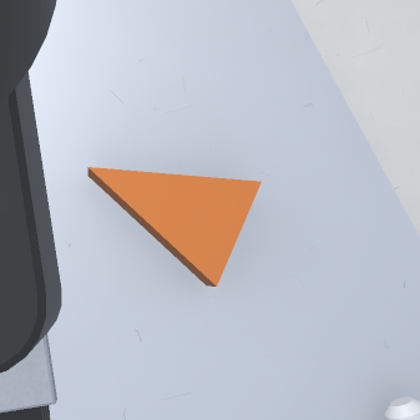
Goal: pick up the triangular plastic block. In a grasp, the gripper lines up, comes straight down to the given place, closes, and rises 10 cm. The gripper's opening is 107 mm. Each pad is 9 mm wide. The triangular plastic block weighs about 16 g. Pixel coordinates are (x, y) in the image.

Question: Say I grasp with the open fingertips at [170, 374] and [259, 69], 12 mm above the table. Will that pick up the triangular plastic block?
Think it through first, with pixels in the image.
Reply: Way in: clear.
The fingers overlap it by 5 mm from their tips.
Width at the pads: 34 mm
Once gripped, the pads press on it about 20° from head-on.
Weight: about 16 g
Center of mass: [184, 214], 10 mm horizontally from the middle of where it's gripped
The pads can hold that.
Answer: Yes.
